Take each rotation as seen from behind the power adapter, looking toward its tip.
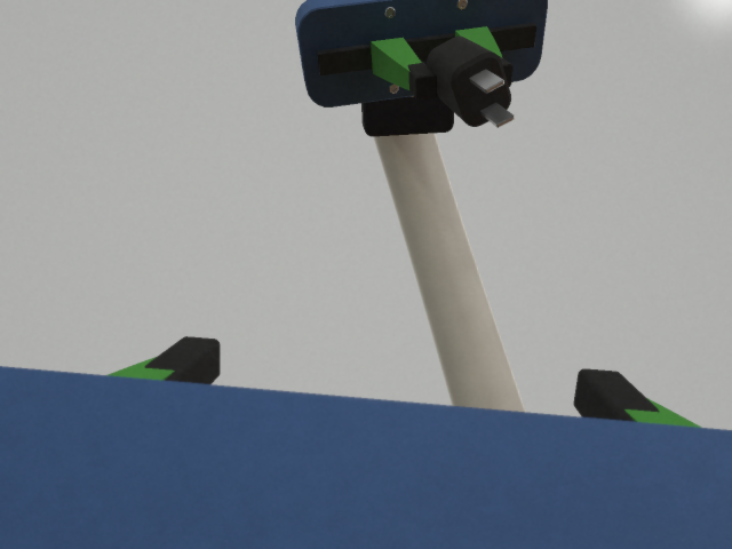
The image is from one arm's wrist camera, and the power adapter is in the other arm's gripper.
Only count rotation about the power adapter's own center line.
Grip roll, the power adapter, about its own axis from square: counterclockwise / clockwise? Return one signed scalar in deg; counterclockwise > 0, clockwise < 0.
-20.6
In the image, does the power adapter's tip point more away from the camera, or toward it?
Toward
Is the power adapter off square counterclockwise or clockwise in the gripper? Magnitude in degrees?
Clockwise, 20.6°
